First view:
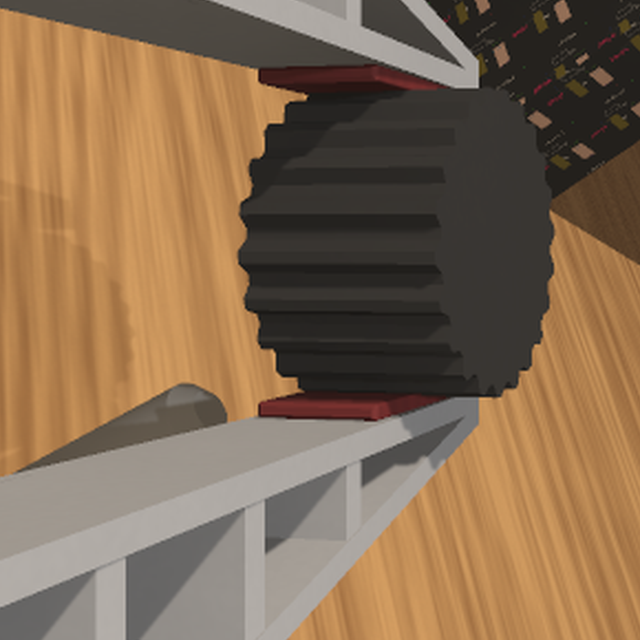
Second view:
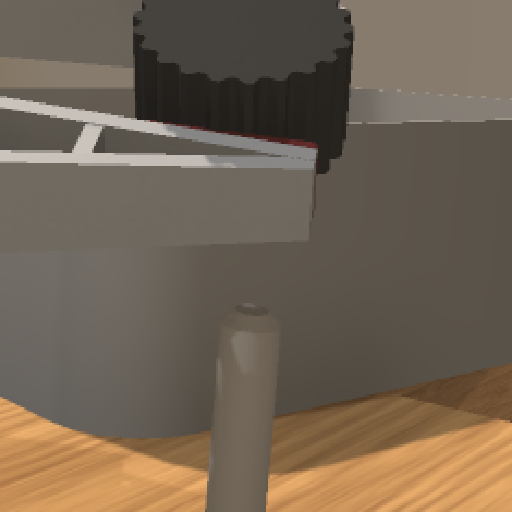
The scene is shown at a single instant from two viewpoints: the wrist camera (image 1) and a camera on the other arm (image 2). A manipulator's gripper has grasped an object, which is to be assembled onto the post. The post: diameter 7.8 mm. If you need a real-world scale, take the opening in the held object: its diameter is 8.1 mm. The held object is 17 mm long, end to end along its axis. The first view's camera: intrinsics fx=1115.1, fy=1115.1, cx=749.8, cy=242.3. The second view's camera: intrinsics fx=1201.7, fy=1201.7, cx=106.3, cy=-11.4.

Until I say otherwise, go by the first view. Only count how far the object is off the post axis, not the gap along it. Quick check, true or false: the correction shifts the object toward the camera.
False

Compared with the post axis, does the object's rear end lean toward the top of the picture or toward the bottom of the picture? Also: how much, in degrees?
26° down

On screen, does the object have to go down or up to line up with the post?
Down

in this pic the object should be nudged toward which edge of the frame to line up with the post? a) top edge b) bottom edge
b

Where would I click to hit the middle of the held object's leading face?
(329, 242)

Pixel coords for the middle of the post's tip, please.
(210, 410)

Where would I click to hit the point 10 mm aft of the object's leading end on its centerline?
(430, 242)

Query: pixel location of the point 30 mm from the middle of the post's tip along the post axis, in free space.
(462, 276)

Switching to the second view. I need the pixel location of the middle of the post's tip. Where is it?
(251, 309)

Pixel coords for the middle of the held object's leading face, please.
(239, 129)

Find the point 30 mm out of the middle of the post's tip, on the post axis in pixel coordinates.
(270, 77)

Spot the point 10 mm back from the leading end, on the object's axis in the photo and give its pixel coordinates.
(241, 67)

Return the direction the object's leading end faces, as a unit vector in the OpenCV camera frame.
[0.04, 0.87, 0.50]

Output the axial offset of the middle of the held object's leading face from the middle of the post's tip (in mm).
21.5

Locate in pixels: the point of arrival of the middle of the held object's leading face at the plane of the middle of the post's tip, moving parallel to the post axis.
(227, 287)

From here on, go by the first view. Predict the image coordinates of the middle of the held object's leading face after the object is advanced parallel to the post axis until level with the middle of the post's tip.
(147, 343)

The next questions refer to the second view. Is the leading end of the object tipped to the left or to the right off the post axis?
right

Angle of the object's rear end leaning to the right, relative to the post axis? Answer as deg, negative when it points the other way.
-2
